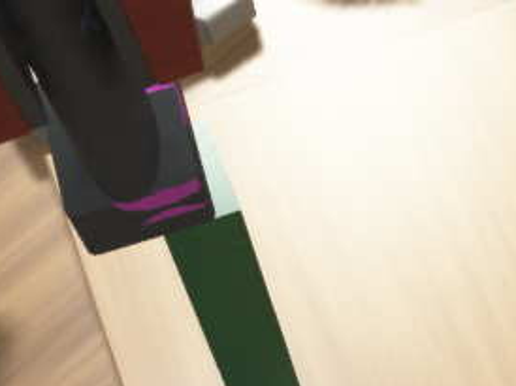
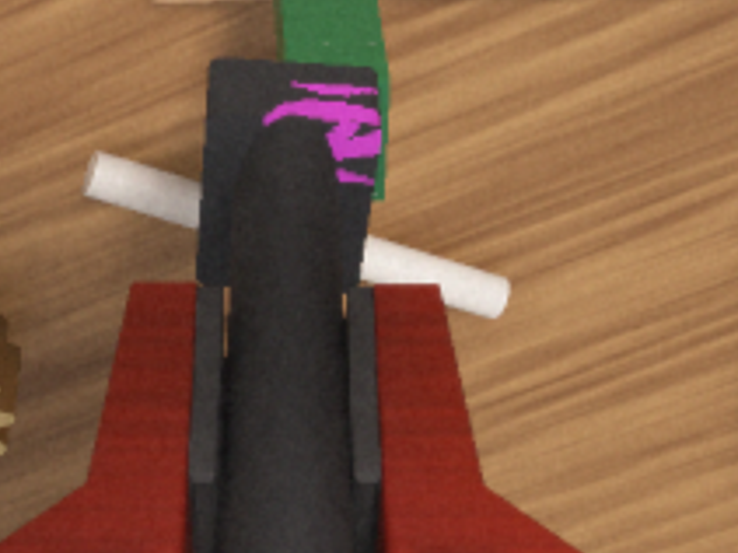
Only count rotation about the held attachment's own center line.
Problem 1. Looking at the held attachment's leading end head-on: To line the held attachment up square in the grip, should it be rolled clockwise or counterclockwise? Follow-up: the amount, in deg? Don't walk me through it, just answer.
clockwise, 5°
